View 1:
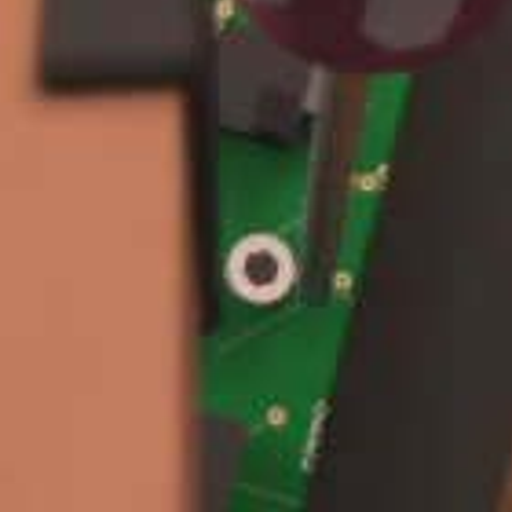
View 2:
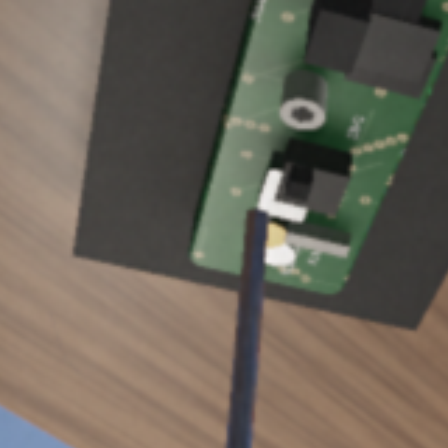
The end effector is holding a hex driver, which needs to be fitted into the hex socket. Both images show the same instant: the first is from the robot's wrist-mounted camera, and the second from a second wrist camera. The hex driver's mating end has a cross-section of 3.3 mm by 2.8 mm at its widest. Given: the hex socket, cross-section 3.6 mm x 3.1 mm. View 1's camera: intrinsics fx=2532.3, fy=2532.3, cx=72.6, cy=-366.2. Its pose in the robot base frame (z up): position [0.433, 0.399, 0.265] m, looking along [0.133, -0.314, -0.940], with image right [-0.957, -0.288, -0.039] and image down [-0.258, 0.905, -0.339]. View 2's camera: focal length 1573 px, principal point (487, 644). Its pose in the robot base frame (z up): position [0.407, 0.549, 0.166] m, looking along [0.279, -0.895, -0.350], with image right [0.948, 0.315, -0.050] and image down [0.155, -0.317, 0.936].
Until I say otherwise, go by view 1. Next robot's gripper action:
Tilt the hex driver's tail end 8° down in the image, pivoting on its tip. Roll it 18° clockwise, as seen from its tail end. Move the hex driver 3.7 mm left and 3.8 mm up in the image. Then push it straight in.
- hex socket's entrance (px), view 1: (261, 268)
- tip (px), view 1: (312, 291)
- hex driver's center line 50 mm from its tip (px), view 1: (339, 115)
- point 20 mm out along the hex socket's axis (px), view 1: (268, 243)
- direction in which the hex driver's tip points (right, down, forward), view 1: [0.05, 0.46, 0.88]
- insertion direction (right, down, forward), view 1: [0.04, 0.34, 0.94]
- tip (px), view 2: (258, 212)
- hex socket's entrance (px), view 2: (302, 114)
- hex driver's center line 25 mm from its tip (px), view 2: (243, 394)
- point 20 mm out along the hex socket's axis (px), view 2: (288, 239)
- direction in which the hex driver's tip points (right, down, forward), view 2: [0.04, -0.98, 0.22]
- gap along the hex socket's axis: 18.8 mm
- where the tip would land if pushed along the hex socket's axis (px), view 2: (272, 94)
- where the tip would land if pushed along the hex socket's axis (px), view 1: (302, 310)
